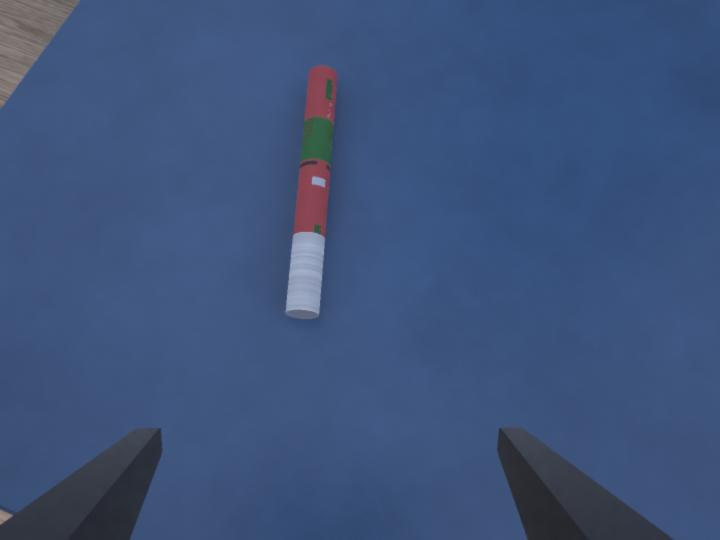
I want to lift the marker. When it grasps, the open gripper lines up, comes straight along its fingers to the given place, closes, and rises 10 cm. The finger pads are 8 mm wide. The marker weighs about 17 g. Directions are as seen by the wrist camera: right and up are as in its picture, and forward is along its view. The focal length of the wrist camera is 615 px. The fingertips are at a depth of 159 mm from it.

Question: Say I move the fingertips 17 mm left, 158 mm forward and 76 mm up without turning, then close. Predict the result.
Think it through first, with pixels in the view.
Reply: Open fingertips: [227, 205] and [396, 208]
Their height above the table: 8 mm
Way in: clear.
The fingers overlap it by 12 mm from their tips.
Width at the pads: 15 mm
Once gripped, the pads press on it head-on.
Weight: about 17 g
Center of mass: [313, 186]
The pads can hold that.
Answer: It's held firmly, and lifts cleanly.
